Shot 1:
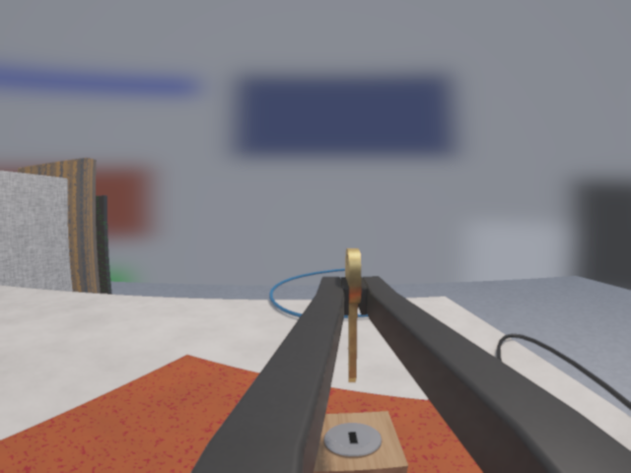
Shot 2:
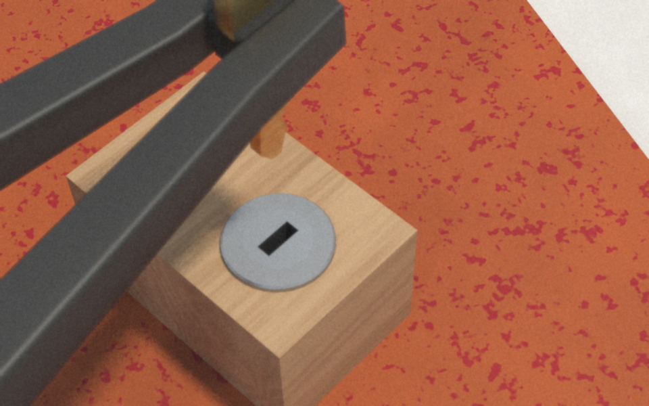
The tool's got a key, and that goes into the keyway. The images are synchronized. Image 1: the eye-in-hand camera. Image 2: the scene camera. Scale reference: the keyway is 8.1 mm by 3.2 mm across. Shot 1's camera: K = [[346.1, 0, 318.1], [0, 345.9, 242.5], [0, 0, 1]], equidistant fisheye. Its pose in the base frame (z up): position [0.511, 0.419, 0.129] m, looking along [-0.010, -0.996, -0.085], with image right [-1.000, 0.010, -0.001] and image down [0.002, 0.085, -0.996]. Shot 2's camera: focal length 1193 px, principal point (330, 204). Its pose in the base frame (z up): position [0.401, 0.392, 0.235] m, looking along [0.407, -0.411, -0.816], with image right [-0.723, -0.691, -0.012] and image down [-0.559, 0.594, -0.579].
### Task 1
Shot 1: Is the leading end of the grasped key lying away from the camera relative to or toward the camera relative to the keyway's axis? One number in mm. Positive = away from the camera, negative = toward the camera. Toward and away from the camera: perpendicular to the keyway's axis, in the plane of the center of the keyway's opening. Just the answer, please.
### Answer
+1

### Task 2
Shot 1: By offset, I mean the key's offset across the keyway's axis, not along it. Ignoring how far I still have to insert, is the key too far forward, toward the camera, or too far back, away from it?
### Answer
It's too far back.
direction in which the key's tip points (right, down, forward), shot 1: [0.01, 1.00, 0.02]
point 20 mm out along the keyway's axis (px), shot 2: (272, 175)
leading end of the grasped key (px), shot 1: (351, 381)
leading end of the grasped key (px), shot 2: (271, 151)

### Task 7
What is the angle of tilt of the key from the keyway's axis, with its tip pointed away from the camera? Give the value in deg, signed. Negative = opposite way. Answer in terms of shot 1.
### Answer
-4
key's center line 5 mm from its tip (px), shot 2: (271, 132)
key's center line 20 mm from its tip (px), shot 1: (352, 328)

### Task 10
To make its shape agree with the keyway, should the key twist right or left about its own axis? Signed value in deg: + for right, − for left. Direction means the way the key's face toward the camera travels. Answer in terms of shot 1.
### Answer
+1
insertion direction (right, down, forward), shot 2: [0.01, 0.58, 0.82]

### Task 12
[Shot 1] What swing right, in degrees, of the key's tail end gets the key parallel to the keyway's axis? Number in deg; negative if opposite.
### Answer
+1
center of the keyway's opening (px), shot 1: (353, 437)
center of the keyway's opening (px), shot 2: (278, 238)
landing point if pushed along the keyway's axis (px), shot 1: (349, 436)
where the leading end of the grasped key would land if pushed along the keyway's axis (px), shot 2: (278, 231)
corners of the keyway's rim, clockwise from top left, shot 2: (257, 246), (287, 221), (298, 230), (269, 256)

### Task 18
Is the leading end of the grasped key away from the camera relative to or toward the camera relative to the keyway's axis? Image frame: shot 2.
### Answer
away

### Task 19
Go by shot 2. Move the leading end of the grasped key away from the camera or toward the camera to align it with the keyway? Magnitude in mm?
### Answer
toward, 2 mm
